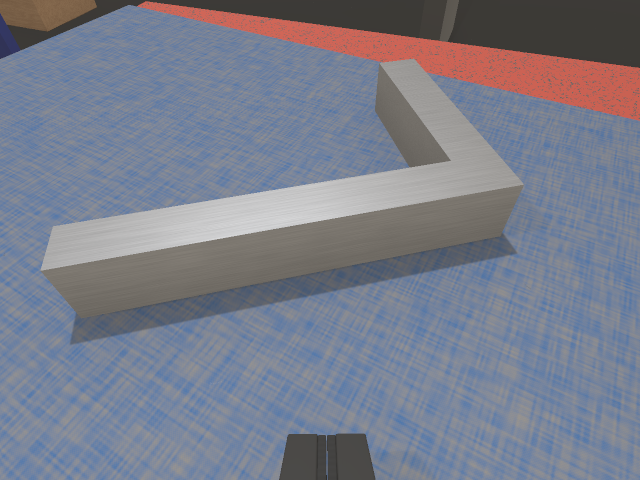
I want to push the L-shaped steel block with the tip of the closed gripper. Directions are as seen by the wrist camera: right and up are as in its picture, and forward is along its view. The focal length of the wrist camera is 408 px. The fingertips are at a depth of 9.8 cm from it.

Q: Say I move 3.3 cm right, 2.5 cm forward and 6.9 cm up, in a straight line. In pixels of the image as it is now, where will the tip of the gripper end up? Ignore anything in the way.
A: (435, 189)

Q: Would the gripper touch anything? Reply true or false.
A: false
